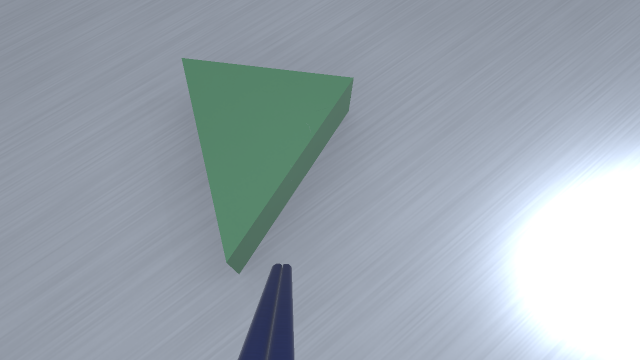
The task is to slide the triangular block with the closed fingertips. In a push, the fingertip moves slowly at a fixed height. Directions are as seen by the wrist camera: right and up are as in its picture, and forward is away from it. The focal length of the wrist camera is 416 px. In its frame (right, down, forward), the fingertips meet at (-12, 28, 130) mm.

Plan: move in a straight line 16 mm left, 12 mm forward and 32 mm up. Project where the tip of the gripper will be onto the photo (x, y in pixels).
(238, 167)

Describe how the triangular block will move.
It slides, and turns clockwise by about 25° (seen from above).

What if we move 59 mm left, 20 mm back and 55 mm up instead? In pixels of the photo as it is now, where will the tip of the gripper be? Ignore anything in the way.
(51, 77)

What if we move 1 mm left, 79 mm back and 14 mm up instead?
(212, 297)

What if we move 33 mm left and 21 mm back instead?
(146, 288)

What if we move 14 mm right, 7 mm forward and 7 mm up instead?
(327, 245)

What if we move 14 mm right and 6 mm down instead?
(326, 291)
